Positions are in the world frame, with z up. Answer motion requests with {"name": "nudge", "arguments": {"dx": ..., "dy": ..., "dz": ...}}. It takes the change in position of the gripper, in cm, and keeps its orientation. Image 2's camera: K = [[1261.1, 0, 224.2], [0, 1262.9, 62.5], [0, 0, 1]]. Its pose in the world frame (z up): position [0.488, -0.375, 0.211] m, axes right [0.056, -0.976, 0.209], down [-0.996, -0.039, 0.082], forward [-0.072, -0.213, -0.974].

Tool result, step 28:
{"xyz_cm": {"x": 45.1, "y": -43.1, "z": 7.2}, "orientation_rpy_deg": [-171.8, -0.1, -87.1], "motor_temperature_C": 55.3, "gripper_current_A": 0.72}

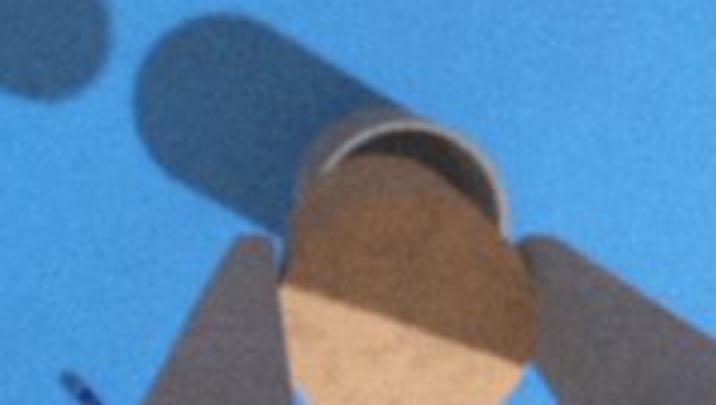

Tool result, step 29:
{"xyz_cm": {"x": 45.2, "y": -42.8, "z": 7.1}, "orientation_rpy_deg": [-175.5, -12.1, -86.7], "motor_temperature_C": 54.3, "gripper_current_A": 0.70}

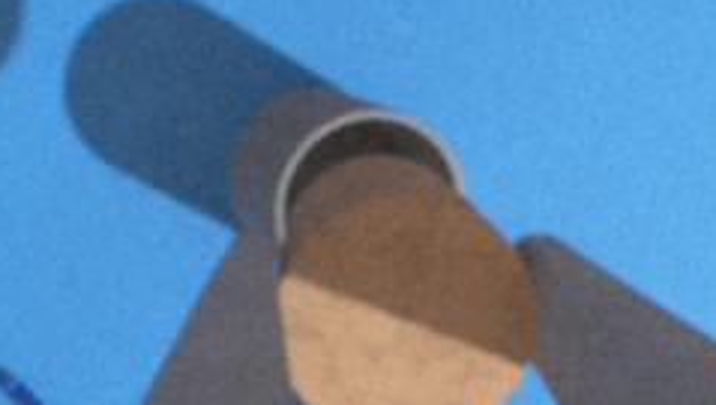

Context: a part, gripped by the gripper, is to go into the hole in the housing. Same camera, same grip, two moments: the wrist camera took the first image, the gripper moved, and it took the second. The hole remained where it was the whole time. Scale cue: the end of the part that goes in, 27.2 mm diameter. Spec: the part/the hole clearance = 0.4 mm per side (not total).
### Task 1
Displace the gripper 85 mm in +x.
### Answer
{"name": "nudge", "arguments": {"dx": 8.5, "dy": 0.0, "dz": 0.0}}

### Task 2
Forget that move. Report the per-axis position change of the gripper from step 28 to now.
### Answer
{"x": 0.1, "y": 0.3, "z": -0.1}

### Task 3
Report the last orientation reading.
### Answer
[-175.5, -12.1, -86.7]

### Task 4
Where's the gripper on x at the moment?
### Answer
45.2
